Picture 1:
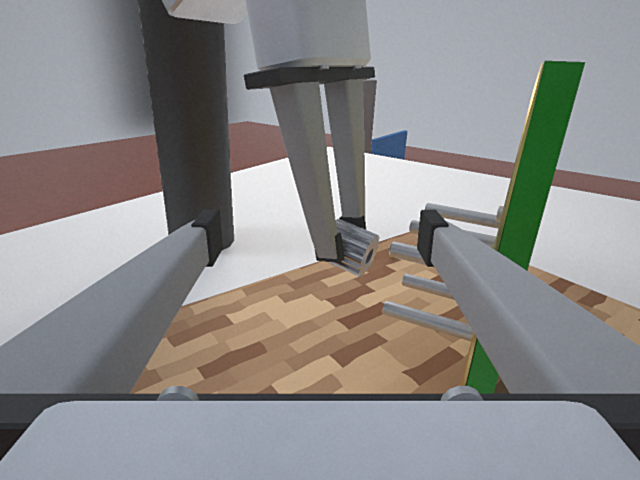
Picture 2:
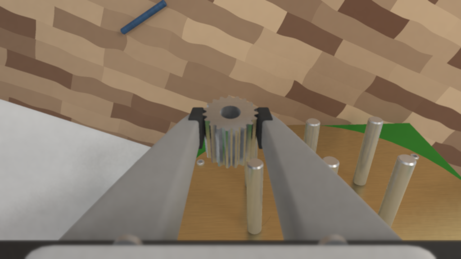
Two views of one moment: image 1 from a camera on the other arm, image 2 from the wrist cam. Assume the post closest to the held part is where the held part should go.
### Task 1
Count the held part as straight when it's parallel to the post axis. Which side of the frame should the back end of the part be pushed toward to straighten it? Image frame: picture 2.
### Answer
Left
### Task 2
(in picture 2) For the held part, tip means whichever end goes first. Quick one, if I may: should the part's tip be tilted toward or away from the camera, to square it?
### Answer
Toward
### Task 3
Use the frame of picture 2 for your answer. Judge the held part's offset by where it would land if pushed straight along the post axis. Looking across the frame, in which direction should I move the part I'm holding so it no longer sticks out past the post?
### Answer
To the right.
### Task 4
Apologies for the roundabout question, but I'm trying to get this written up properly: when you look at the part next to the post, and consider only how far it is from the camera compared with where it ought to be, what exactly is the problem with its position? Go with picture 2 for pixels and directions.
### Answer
It's too far from the camera
